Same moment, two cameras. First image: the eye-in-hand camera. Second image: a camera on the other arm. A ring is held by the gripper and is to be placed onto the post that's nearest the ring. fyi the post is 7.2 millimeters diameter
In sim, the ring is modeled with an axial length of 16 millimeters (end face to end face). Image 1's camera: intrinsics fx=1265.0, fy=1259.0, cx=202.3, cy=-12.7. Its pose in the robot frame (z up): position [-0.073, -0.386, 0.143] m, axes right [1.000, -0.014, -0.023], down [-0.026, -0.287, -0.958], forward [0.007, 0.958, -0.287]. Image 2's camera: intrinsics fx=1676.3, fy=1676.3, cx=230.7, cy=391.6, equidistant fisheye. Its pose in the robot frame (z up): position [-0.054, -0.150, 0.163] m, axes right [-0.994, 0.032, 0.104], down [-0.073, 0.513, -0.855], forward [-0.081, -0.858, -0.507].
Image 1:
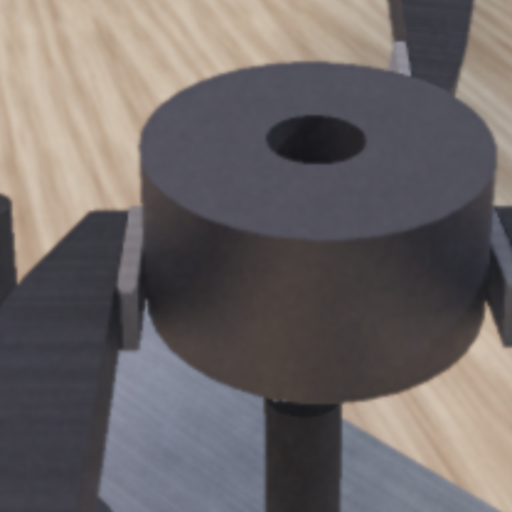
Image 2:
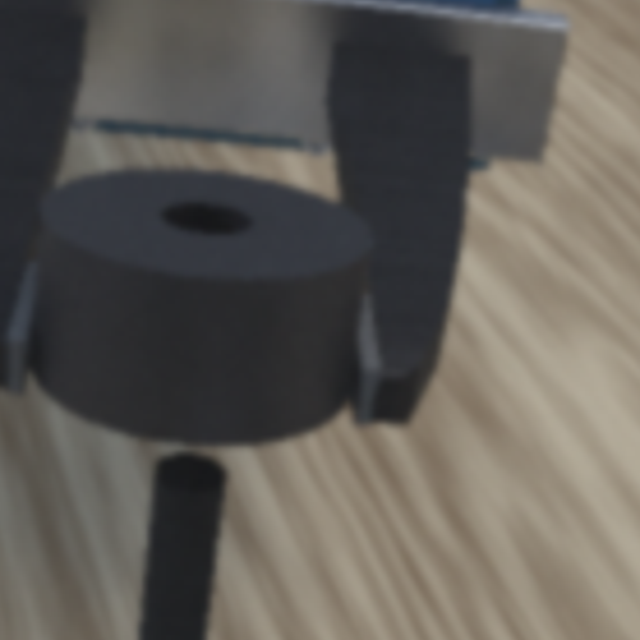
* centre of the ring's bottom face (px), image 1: (313, 291)
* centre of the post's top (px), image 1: (302, 393)
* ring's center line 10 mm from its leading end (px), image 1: (315, 195)
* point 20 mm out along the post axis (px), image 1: (302, 196)
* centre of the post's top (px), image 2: (190, 471)
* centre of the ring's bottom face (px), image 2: (190, 375)
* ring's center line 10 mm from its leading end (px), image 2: (200, 276)
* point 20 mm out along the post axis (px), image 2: (210, 289)
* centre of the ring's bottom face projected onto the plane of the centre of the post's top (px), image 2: (180, 470)
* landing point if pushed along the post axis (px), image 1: (313, 393)
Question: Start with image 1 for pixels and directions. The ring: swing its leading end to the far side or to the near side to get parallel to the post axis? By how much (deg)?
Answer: 6 degrees to the near side
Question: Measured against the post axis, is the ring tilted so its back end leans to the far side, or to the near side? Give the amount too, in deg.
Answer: 6 degrees to the near side
